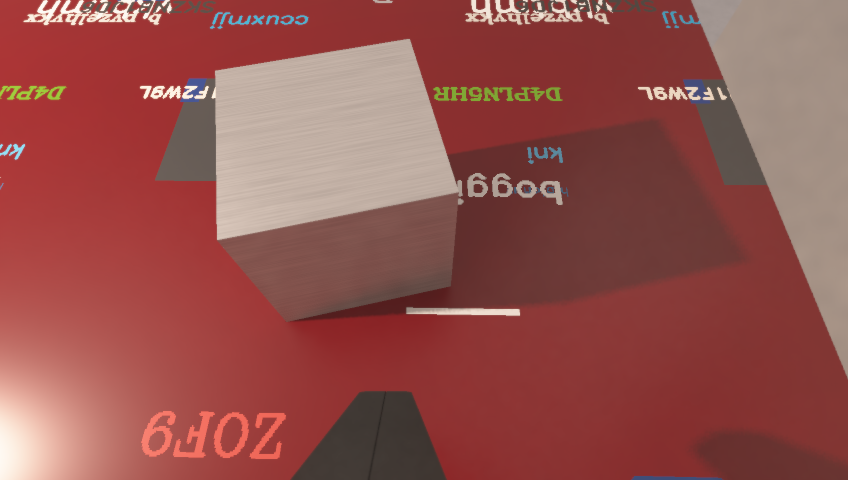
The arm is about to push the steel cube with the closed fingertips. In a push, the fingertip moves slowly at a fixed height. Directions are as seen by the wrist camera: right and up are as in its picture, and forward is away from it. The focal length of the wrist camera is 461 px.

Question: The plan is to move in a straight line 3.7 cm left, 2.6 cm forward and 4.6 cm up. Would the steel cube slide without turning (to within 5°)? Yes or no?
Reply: No

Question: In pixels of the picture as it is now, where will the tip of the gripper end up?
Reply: (261, 199)

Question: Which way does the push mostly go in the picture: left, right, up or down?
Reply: up

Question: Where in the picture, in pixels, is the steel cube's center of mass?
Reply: (344, 188)

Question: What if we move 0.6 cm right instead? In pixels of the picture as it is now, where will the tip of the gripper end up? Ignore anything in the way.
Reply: (415, 402)

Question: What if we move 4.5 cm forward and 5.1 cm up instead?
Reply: (398, 190)
